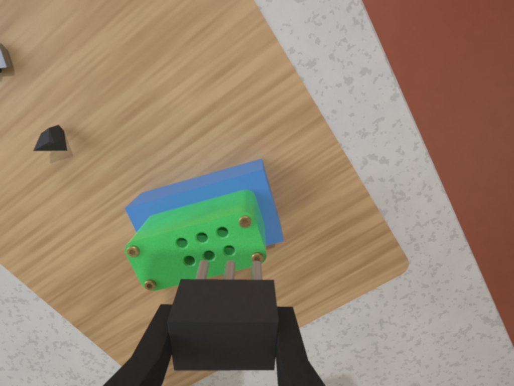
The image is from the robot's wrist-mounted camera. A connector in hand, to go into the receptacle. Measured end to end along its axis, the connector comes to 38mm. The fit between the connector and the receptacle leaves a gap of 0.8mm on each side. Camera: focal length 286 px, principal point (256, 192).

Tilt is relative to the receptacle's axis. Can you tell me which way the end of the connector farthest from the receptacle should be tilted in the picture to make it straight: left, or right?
Left
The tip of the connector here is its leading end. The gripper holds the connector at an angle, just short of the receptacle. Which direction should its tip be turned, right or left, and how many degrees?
Right, 2 degrees
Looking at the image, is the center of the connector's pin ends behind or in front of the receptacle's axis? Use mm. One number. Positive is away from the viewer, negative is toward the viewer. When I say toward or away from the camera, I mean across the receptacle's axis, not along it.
-5.2
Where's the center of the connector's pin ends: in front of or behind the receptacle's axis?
in front
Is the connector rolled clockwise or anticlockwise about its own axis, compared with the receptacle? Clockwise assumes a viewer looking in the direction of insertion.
clockwise
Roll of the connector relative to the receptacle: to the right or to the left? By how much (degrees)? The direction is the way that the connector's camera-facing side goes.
right, 18 degrees
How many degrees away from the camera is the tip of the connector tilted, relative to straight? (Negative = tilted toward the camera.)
-4°
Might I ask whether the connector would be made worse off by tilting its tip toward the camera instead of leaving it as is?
Yes
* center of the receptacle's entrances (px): (205, 247)
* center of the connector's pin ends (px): (230, 274)
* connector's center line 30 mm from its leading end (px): (225, 328)
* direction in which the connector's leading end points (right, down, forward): [-0.02, -0.41, 0.91]
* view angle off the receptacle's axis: 32 degrees
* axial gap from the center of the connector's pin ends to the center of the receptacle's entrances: 27.3 mm
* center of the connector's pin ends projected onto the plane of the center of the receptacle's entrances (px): (234, 244)
